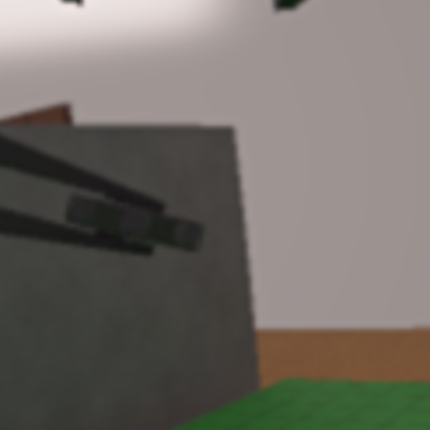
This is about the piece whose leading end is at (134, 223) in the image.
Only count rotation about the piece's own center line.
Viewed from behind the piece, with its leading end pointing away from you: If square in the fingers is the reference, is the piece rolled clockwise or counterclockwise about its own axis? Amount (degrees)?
2° clockwise

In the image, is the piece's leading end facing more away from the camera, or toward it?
toward
